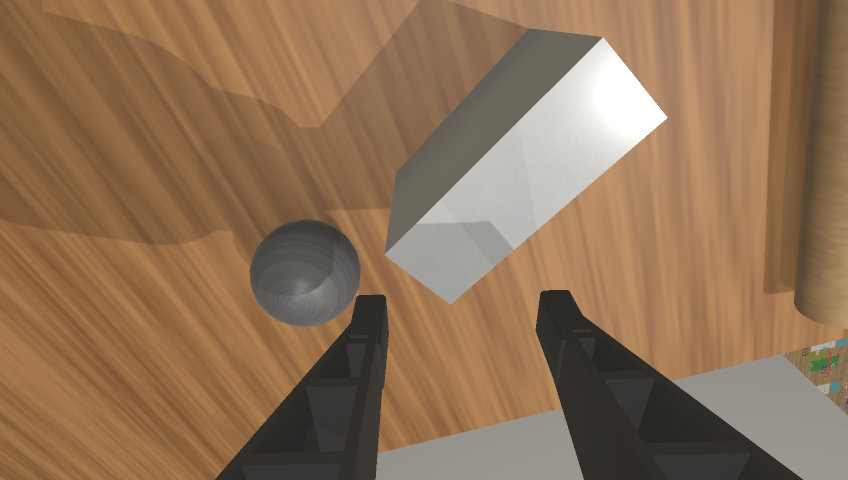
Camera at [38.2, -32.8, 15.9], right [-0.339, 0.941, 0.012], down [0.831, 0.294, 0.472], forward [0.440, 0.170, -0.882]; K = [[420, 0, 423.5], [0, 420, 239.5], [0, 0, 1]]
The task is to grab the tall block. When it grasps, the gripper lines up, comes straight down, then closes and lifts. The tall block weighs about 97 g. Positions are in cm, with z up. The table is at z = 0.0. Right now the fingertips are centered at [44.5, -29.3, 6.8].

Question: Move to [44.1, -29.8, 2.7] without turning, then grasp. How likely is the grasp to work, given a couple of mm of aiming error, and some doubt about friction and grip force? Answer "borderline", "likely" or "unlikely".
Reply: borderline

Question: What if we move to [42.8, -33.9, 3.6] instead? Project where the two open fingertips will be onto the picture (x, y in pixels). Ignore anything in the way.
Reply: [268, 165] and [403, 161]

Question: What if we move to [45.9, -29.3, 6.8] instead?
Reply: [373, 351] and [515, 347]

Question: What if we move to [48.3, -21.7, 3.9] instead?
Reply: [543, 390] and [645, 387]

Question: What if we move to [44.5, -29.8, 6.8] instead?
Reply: [370, 310] and [521, 306]
